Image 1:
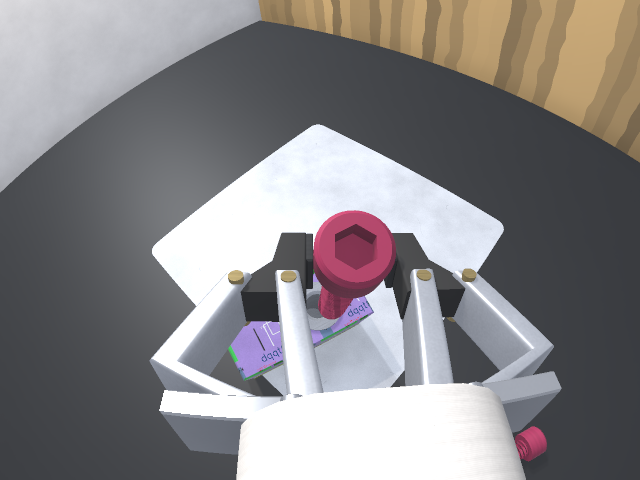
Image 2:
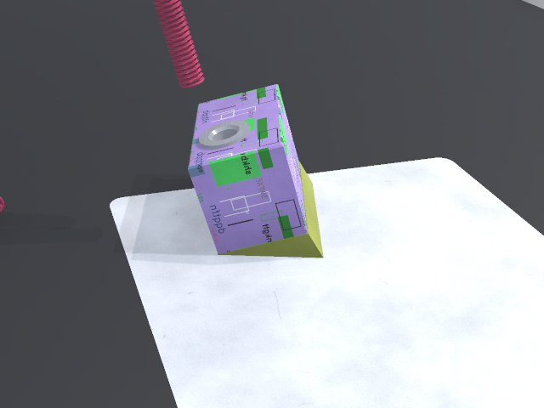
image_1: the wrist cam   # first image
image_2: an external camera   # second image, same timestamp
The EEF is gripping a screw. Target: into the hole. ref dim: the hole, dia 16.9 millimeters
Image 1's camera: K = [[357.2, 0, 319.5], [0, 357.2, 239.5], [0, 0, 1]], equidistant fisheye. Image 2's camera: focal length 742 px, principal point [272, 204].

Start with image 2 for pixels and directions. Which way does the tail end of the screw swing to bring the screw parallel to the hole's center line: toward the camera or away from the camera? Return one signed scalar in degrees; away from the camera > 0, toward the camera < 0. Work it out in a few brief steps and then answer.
Tip at [192, 83]
30 mm back along its center line: [177, 36]
If it were straight, that would be at [177, 36]
The difference has a component of 0.4 px away from the camera
At about 0.46 px/mm, that's 0.4 / 0.46 = 0.9 mm
Its tail end leans asin(0.9 / 30) = 2° that way, so its tip points toward the camera
Answer: -2

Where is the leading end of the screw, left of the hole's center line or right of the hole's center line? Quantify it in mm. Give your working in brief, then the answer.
Tip at [192, 83], hole at [223, 132]
Gap along the axis ≈ 37.7 mm
Pushed straight in, it lands at [210, 137]
Its miss has a component of 14.2 px left
Scale that way ≈ 1.57 px/mm
Offset = 14.2 / 1.57 = 9.0 mm
Answer: Left, 9.0 mm

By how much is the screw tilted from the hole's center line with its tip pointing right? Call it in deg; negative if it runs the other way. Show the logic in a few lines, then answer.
Tip at [192, 83]
30 mm back along its center line: [177, 36]
If it were straight, that would be at [177, 36]
The difference has a component of 0.9 px right
At about 1.69 px/mm, that's 0.9 / 1.69 = 0.5 mm
Its tail end leans asin(0.5 / 30) = 1° that way, so its tip points left
Answer: -1

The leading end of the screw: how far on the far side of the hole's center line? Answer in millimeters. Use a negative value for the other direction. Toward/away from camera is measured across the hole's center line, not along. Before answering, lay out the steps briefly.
Tip at [192, 83], hole at [223, 132]
Gap along the axis ≈ 37.7 mm
Pushed straight in, it lands at [210, 137]
Its miss has a component of 0.2 px toward the camera
Scale that way ≈ 0.62 px/mm
Offset = 0.2 / 0.62 = 0.3 mm
Answer: -0.3
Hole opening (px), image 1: [317, 305]
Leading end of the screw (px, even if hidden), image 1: [331, 306]
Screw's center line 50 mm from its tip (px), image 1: [339, 287]
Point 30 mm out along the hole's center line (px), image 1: [320, 297]
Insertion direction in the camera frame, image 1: [-0.07, 0.35, 0.94]
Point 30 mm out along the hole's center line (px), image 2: [210, 89]
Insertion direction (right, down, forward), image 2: [0.25, 0.83, 0.49]
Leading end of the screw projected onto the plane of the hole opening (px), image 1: [326, 315]
